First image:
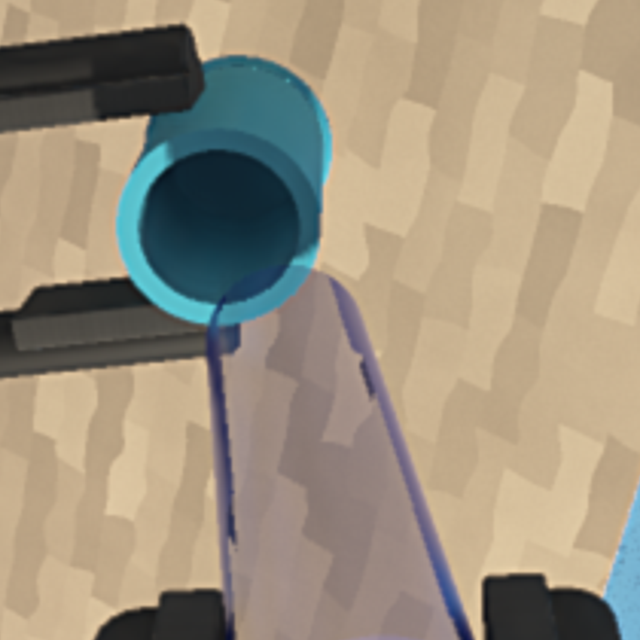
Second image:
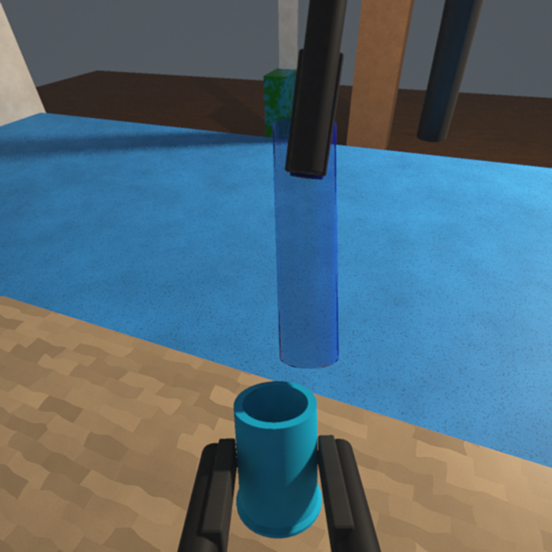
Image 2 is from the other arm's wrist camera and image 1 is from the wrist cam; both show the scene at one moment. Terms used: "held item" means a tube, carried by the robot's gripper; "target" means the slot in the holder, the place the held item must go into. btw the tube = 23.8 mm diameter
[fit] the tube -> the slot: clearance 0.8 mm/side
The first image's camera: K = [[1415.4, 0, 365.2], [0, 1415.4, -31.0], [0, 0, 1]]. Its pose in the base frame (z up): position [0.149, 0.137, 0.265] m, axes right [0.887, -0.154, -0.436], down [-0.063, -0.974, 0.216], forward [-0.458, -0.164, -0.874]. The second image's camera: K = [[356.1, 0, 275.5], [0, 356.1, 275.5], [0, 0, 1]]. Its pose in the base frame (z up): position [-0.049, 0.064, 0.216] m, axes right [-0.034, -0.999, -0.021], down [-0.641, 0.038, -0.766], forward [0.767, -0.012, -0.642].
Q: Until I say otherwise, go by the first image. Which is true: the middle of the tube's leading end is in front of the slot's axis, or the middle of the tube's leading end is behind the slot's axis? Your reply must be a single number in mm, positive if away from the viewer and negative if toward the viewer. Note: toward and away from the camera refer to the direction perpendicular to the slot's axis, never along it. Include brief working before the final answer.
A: The first image: tip at (285, 338), slot at (218, 227)
The second image: tip at (308, 359), slot at (275, 402)
Let g be the gap along the axis, d the offset away from the first image's camera, and s the offset to the right in the first image
s ≈ 12.7 mm
In the first image it looks 13.6 mm out along the axis: 0.35 g + 0.93 d - 0.08 s = 13.6
In the second image it looks 15.6 mm out along the axis: 0.85 g - 0.17 d + 0.51 s = 15.6
Solving: g = 12.9 mm, d = 10.9 mm
So: 10.9
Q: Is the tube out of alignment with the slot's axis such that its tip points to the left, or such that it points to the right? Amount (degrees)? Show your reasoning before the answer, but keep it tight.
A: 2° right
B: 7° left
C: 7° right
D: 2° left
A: Tip at (285, 338)
50 mm back along its center line: (321, 515)
If it were straight, that would be at (268, 523)
The difference has a component of 51.1 px to the right
At about 8.74 px/mm, that's 51.1 / 8.74 = 5.8 mm
Its rear end leans asin(5.8 / 50) = 7° that way, so its tip points to the left
So: B
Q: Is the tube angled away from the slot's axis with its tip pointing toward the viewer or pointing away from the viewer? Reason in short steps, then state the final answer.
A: Tip at (285, 338)
50 mm back along its center line: (321, 515)
If it were straight, that would be at (268, 523)
The difference has a component of 13.0 px toward the viewer
At about 8.1 px/mm, that's 13.0 / 8.1 = 1.6 mm
Its rear end leans asin(1.6 / 50) = 2° that way, so its tip points away from the viewer
So: away
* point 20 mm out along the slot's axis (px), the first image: (206, 276)
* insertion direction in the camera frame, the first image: [-0.02, -0.16, 0.99]
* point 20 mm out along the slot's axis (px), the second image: (273, 354)
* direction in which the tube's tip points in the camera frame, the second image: [0.03, 0.99, 0.10]
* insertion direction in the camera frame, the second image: [0.03, 0.97, 0.22]
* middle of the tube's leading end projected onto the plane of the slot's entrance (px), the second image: (309, 388)
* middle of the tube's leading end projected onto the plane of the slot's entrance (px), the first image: (288, 304)
